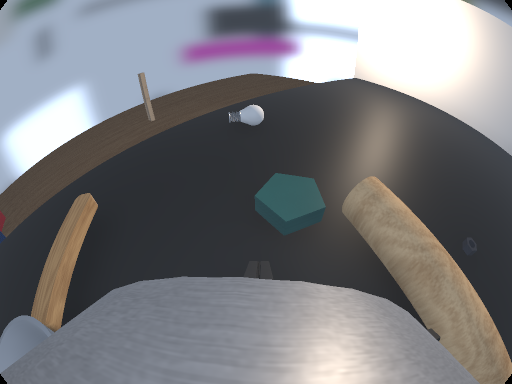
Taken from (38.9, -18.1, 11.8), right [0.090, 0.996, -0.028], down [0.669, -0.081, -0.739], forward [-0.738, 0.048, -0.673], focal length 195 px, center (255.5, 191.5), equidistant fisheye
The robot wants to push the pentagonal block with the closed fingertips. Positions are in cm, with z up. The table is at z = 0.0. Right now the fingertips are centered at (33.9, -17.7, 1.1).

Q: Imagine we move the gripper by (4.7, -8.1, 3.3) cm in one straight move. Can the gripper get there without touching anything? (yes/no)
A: yes

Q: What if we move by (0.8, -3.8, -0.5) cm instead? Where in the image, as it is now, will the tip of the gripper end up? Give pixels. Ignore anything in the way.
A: (198, 286)
